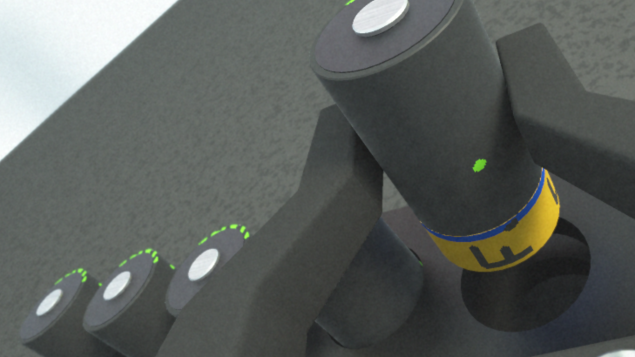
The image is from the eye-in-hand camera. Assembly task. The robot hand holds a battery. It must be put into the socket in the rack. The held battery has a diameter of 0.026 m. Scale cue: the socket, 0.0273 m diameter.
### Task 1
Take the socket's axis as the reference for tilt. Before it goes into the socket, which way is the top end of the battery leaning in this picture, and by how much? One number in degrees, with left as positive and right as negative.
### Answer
-4°

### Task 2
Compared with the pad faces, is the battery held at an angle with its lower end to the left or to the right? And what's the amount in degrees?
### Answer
0°

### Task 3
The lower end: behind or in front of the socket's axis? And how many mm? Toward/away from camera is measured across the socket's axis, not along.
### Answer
behind, 7.0 mm

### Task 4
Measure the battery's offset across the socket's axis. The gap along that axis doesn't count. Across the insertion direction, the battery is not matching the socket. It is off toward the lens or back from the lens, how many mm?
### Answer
Back from the lens, 7.0 mm.

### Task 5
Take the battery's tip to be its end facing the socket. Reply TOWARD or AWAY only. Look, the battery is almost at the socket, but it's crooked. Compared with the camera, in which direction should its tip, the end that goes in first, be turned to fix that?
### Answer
TOWARD

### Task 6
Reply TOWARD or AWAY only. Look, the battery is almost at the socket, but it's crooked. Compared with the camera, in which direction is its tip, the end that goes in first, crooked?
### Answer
AWAY
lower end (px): (494, 215)
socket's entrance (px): (521, 268)
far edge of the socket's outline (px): (493, 228)
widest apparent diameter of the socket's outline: 138 px
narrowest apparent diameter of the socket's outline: 109 px
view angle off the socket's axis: 41°
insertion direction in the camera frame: [0.53, 0.69, 0.49]
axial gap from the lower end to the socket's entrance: 9.0 mm
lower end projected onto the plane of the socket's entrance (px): (513, 242)
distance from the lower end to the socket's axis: 7.2 mm
